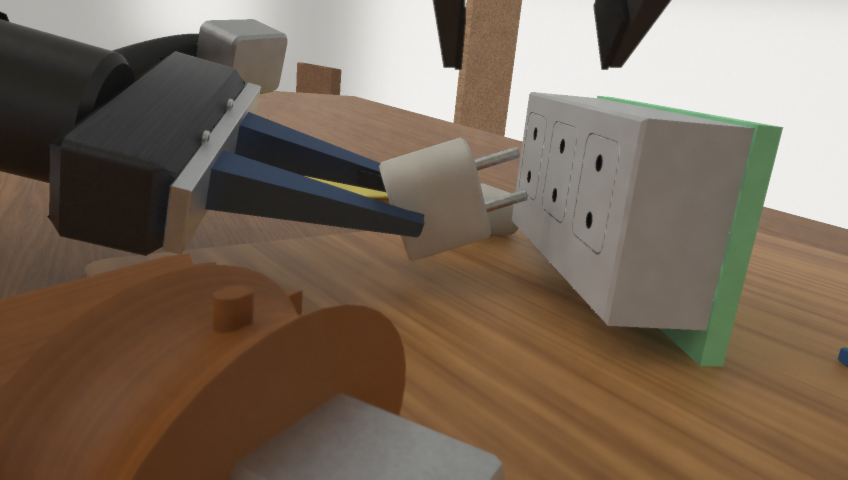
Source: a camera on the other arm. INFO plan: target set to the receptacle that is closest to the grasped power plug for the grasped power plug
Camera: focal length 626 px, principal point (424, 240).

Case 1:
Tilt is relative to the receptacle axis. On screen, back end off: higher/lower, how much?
Lower, 22°
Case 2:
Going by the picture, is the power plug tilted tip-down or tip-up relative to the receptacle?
tip-up
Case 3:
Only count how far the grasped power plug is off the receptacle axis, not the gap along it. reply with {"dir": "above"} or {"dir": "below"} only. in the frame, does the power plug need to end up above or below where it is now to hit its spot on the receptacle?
{"dir": "above"}
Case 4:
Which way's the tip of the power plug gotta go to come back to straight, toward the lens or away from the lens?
Away
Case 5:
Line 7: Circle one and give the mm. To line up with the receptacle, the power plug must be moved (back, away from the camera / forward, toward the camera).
Forward, toward the camera, 5 mm
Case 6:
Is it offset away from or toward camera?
Away
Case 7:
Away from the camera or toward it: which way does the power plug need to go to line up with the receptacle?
toward
